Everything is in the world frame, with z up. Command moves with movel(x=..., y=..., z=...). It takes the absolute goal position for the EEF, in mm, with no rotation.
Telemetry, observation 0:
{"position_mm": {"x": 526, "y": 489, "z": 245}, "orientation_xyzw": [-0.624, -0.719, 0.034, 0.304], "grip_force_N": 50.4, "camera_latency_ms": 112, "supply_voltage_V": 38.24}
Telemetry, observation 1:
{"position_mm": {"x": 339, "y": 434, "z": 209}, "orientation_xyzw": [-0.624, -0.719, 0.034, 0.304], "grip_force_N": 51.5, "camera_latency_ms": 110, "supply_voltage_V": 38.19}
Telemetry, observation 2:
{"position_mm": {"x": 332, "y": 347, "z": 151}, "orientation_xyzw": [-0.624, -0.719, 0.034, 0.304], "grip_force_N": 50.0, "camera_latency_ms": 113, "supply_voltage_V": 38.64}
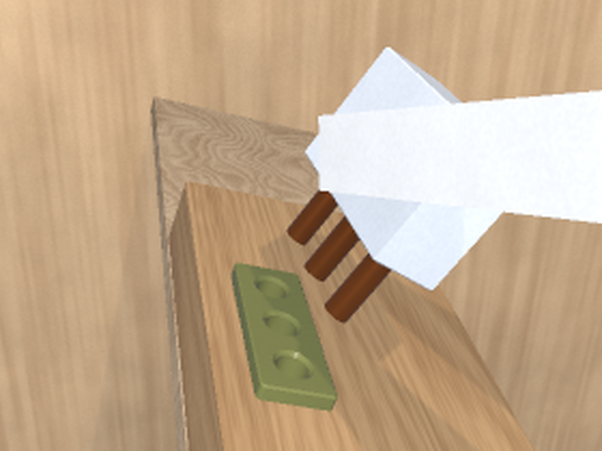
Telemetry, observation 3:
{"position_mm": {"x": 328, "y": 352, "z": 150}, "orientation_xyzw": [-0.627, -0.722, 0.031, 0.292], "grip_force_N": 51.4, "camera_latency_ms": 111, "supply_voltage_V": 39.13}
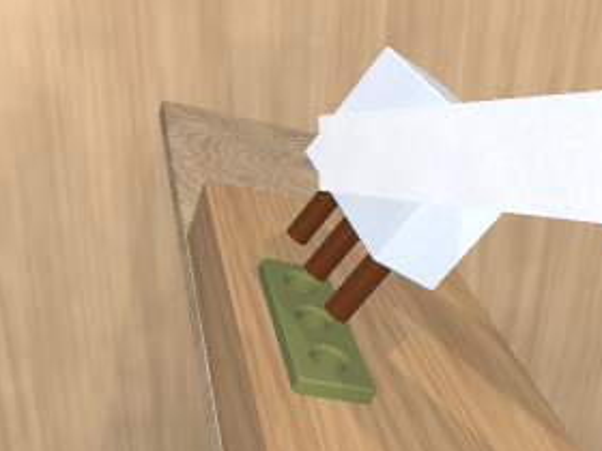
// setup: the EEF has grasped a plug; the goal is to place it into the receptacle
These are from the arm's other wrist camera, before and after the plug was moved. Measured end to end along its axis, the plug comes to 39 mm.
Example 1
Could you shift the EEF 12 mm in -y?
movel(x=328, y=340, z=150)
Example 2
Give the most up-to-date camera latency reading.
111 ms
